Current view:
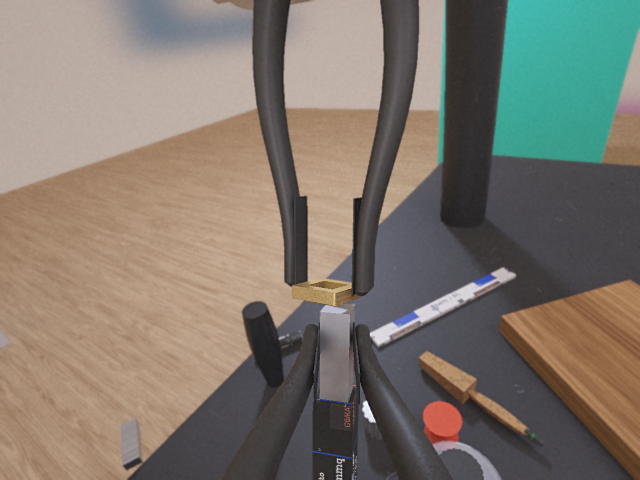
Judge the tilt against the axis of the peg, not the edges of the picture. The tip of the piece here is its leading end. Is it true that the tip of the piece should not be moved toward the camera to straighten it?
Yes
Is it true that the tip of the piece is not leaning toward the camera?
No
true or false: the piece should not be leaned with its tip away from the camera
false
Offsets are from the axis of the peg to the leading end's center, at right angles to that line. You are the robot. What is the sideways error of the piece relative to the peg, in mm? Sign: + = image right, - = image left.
-4.2 mm
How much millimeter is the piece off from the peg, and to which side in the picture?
4.2 mm to the left
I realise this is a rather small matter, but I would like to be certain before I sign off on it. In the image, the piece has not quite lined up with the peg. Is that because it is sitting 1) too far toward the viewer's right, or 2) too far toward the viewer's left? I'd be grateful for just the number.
2
